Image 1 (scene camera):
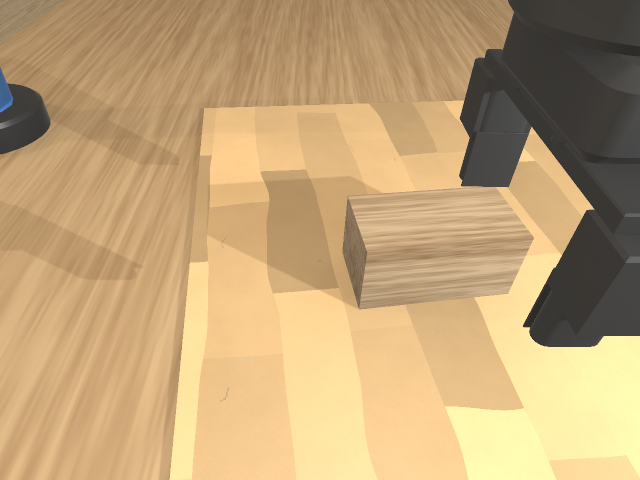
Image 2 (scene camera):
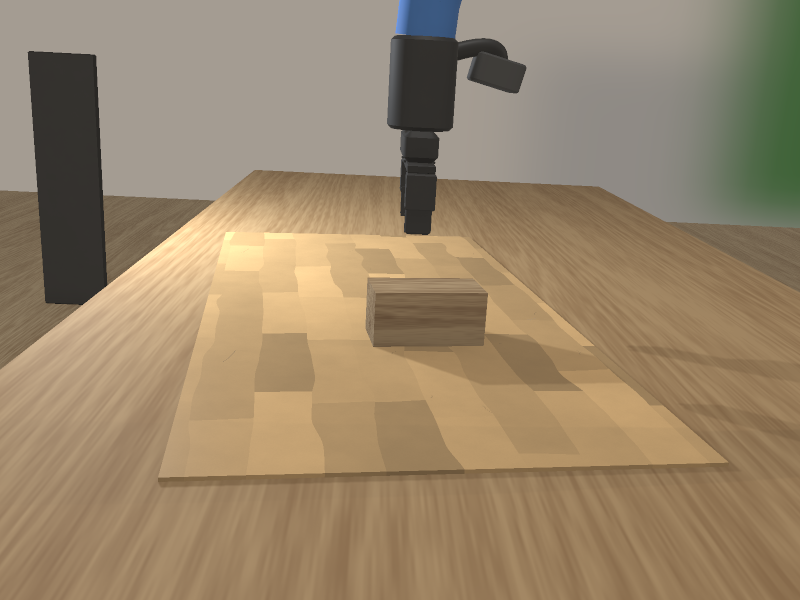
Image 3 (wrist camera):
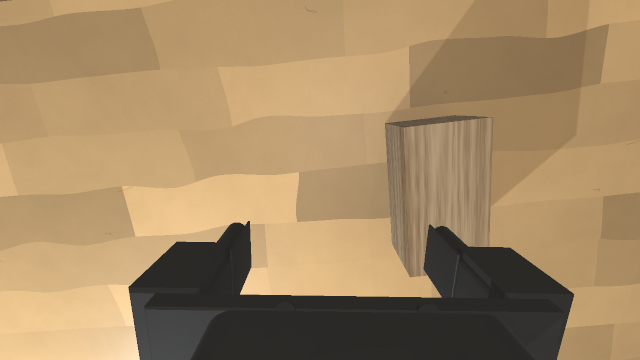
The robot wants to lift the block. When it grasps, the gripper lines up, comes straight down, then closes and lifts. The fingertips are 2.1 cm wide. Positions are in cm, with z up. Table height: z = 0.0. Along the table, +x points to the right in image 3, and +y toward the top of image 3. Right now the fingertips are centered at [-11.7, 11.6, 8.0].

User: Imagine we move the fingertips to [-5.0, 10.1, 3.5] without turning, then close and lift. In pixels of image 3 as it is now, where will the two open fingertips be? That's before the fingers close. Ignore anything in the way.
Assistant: [381, 232] and [507, 234]

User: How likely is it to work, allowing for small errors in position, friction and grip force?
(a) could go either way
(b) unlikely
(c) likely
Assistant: c
